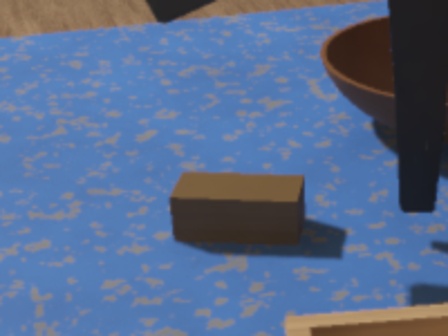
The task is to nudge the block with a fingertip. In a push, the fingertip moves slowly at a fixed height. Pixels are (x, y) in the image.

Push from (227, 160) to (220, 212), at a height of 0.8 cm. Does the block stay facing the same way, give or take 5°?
No
